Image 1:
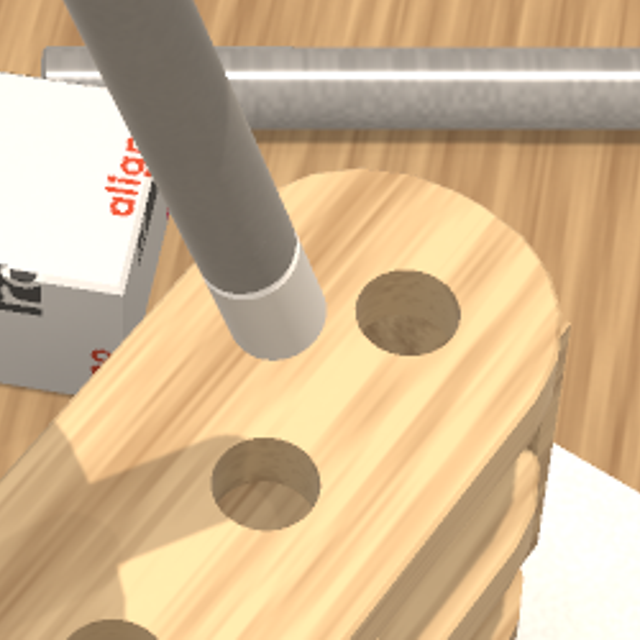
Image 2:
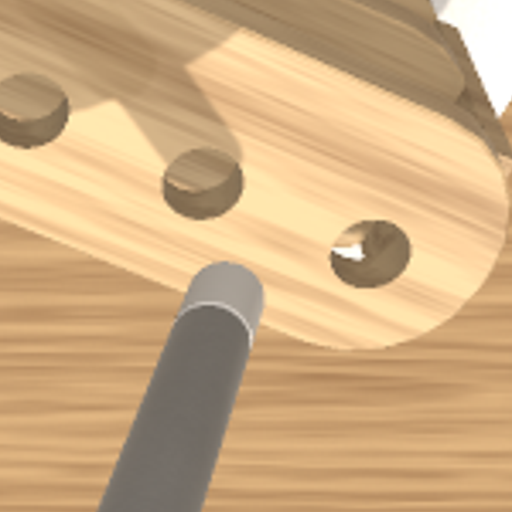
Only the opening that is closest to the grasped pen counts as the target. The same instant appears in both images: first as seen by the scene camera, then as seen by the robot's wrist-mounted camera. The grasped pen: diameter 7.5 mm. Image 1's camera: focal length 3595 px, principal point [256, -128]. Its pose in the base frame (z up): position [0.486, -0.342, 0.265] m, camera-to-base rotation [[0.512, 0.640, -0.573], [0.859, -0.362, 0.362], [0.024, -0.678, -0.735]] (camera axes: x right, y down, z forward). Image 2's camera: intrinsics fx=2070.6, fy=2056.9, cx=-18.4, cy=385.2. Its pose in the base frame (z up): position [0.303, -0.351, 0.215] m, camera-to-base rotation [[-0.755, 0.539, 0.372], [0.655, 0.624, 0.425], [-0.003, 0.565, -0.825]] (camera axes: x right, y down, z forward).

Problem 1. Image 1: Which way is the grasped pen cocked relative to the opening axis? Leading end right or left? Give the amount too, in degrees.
Right, 12°
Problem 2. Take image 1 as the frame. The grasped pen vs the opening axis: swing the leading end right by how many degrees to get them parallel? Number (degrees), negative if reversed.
-12
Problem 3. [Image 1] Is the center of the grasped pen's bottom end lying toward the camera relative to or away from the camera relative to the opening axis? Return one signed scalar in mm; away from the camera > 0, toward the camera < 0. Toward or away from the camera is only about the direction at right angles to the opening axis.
0.5
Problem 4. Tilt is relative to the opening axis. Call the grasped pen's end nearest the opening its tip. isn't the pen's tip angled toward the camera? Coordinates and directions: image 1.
no
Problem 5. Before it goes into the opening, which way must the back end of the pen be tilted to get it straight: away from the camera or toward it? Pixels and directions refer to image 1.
The back end must be tilted 12° away from the camera.
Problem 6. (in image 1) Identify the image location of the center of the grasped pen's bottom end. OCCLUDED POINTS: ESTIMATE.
[279, 319]
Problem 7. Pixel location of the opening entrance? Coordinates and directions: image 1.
[265, 483]
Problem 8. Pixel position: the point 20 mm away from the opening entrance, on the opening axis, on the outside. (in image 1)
[272, 335]
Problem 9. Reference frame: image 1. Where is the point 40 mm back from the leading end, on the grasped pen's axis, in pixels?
[162, 69]
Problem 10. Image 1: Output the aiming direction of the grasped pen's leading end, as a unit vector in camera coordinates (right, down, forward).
[0.20, 0.51, 0.84]
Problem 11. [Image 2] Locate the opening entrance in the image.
[202, 184]
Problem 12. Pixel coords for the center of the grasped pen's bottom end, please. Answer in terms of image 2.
[227, 294]
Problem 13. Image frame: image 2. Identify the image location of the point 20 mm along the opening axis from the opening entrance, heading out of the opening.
[220, 283]
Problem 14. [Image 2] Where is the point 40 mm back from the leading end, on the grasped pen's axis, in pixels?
[164, 468]
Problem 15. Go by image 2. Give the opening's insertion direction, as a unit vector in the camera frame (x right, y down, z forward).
[0.00, -0.56, 0.83]
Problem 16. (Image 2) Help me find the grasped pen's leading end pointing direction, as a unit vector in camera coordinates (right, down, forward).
[0.23, -0.39, 0.89]
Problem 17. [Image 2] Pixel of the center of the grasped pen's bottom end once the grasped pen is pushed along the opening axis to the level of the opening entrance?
[208, 187]
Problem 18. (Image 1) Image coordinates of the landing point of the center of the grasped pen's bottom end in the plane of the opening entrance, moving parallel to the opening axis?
[271, 478]
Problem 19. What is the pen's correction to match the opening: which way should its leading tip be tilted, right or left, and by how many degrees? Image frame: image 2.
Left, 11 degrees
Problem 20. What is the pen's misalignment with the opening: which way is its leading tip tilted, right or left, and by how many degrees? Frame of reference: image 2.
Right, 11 degrees
